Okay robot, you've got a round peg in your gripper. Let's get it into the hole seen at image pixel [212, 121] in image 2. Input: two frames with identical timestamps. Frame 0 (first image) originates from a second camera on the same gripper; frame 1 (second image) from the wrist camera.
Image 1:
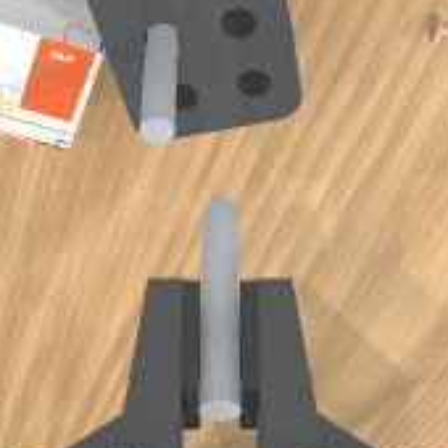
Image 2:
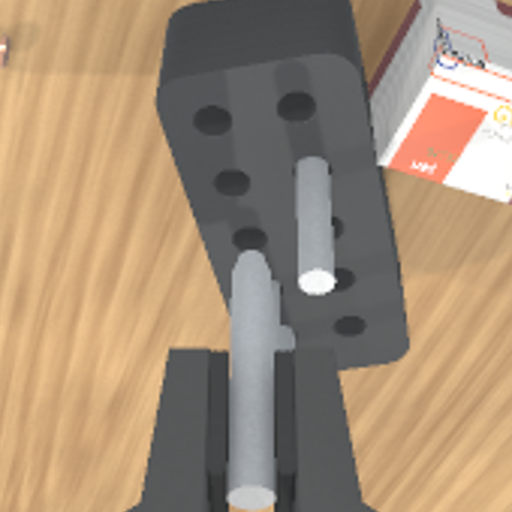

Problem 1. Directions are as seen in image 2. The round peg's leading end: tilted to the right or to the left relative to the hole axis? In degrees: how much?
left, 1°

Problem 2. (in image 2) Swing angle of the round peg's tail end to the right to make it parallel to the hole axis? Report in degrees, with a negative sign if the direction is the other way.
-1

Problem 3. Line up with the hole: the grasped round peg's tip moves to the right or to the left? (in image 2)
left

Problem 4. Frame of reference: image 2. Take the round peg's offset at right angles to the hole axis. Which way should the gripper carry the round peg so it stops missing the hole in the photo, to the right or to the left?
It should carry it to the left.
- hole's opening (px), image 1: (253,84)
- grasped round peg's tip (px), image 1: (220,201)
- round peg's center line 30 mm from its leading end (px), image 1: (220,355)
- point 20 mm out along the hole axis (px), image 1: (259,155)
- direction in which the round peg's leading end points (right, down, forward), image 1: [0.00, -0.58, 0.82]
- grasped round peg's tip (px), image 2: (251,259)
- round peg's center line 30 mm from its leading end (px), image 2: (251,434)
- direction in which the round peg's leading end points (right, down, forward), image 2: [0.00, -0.58, 0.82]
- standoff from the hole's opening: 30.9 mm
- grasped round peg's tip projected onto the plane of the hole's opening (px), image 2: (254,122)
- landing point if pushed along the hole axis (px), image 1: (217,84)

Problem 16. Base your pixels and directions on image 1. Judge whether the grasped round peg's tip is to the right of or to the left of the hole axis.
left
